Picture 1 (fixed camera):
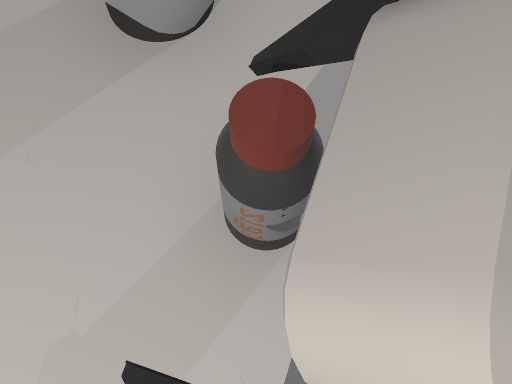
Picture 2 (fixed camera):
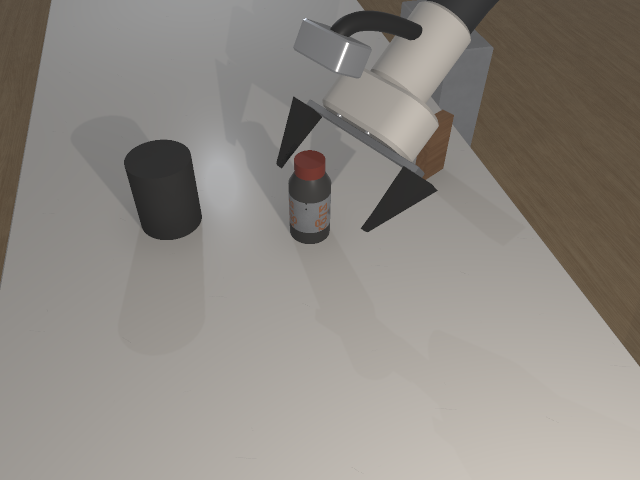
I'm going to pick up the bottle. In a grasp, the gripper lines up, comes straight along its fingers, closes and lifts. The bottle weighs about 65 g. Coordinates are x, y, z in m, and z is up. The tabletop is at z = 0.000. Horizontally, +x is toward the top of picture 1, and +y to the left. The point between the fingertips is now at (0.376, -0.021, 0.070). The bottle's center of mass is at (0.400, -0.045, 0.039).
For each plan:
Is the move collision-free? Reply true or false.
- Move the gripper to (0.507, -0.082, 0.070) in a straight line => false
